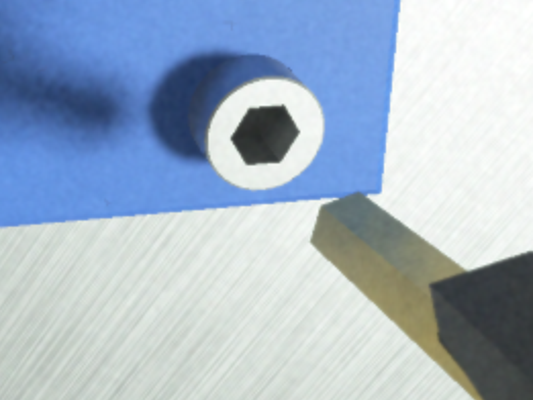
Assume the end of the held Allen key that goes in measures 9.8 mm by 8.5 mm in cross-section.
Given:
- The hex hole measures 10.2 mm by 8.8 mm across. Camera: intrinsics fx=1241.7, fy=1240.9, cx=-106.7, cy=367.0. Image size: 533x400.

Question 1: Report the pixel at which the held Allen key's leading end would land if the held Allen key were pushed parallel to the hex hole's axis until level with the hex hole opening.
(281, 147)

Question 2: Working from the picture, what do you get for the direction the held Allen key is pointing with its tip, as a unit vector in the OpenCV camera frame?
[0.01, -0.38, 0.92]

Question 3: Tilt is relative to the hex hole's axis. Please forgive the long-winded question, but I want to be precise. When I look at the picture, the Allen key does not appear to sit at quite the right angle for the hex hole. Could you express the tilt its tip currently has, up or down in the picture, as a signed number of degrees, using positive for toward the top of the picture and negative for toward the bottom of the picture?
-7°

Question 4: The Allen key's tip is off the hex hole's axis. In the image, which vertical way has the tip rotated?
Down

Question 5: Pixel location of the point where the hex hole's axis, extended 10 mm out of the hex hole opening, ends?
(283, 158)

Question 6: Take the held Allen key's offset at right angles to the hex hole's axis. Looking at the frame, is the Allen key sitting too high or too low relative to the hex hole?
Too low

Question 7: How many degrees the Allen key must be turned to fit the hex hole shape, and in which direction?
16° clockwise

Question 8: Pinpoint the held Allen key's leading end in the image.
(346, 227)

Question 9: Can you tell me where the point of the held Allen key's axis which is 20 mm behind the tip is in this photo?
(406, 277)

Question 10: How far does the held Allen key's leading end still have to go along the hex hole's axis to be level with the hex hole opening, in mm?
30 mm

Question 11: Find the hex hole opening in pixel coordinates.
(265, 135)
